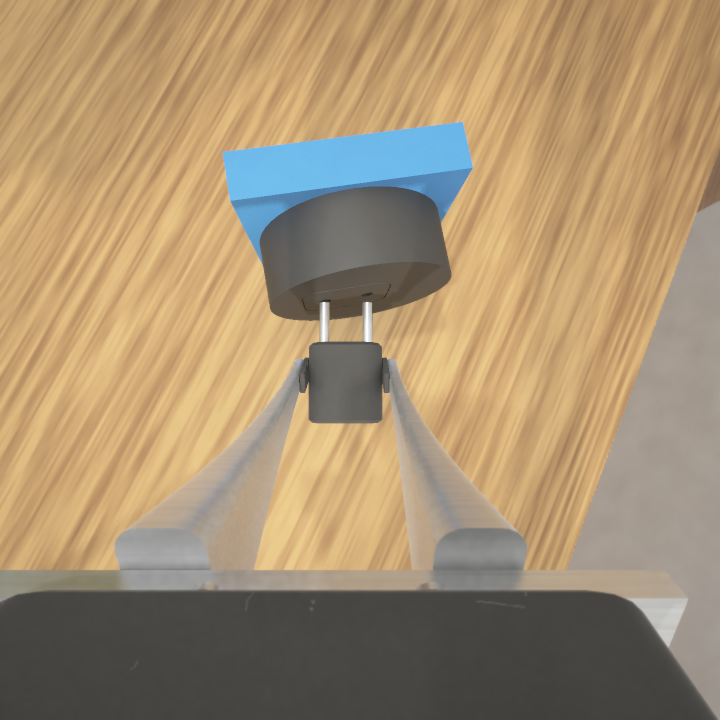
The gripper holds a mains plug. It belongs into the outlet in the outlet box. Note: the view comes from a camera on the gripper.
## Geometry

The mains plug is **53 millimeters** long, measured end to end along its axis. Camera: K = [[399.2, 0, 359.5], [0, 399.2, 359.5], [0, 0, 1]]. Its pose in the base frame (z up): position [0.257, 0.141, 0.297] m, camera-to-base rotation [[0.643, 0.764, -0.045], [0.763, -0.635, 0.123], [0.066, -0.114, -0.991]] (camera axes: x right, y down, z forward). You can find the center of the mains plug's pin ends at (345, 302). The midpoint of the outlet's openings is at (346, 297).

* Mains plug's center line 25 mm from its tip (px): (345, 358)
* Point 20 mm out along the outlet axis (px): (354, 341)
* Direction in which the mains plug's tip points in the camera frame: [0.00, -1.00, 0.08]
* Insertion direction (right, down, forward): [-0.18, -0.98, 0.10]
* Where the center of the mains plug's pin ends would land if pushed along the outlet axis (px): (344, 297)
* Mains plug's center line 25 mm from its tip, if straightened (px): (355, 357)
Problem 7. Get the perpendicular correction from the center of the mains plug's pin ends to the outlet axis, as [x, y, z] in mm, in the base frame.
[0.3, 0.6, -1.1]
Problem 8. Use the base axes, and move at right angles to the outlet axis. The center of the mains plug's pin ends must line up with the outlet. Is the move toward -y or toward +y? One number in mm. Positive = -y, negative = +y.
-0.6
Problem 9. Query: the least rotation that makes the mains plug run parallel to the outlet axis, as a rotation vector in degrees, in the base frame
[-1, -2, 10]
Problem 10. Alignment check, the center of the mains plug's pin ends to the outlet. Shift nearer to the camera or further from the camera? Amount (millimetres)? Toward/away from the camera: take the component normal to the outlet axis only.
1.1 mm further
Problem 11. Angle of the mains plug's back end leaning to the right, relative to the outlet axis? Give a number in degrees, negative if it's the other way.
-10.3
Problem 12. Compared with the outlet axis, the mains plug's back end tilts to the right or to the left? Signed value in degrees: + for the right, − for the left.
-10.3
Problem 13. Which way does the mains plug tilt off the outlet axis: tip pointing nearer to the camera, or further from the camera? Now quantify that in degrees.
1.2° nearer
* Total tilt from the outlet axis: 10.4°
